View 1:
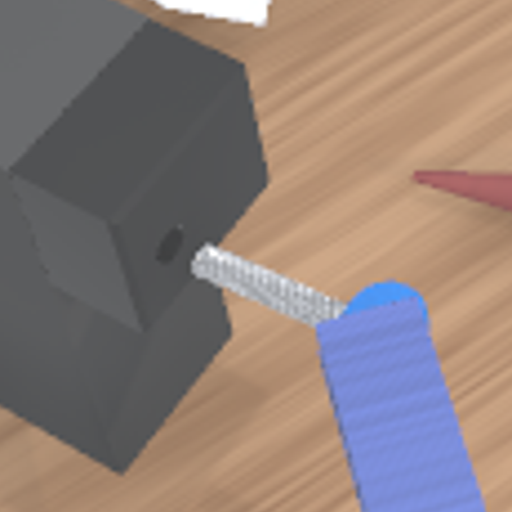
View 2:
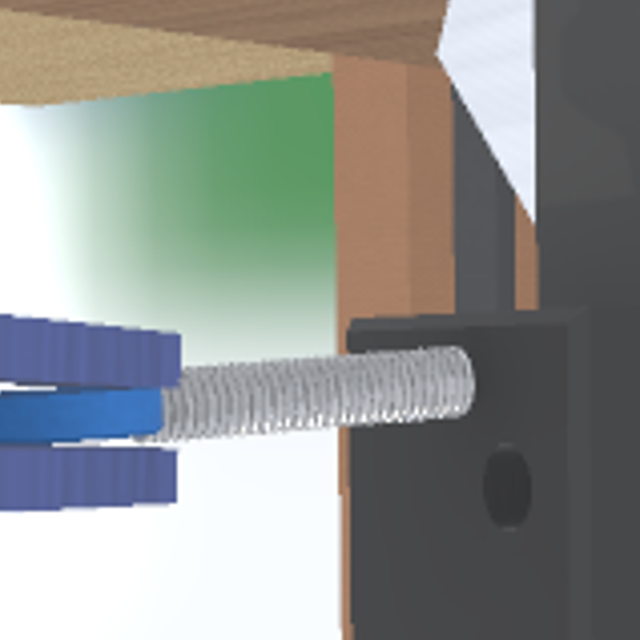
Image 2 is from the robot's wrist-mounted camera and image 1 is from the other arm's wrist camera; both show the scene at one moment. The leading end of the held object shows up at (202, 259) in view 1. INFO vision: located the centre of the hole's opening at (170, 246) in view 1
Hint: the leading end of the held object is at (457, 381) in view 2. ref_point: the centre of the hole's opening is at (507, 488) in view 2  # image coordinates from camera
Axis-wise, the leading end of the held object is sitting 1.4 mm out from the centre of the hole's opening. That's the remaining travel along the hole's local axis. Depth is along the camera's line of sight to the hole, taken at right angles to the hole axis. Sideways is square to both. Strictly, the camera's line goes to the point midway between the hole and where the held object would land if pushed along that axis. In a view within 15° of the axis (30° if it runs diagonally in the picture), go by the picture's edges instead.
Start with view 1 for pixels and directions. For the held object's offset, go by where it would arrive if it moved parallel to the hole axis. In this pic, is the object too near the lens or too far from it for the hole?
Too far

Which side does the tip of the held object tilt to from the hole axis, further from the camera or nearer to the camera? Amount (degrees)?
2° further

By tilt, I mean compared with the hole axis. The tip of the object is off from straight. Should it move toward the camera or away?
toward
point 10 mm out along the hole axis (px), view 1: (226, 275)
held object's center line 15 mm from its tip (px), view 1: (287, 296)
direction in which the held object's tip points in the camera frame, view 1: [-0.88, -0.30, 0.36]
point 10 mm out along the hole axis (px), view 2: (381, 493)
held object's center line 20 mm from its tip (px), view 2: (196, 402)
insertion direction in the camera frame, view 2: [0.90, -0.03, 0.43]
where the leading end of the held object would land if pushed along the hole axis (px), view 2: (474, 381)
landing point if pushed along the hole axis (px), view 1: (194, 255)

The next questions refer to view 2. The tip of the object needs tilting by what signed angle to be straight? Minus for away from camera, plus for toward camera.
-2°

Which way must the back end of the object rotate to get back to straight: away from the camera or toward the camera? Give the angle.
Toward the camera, 2°
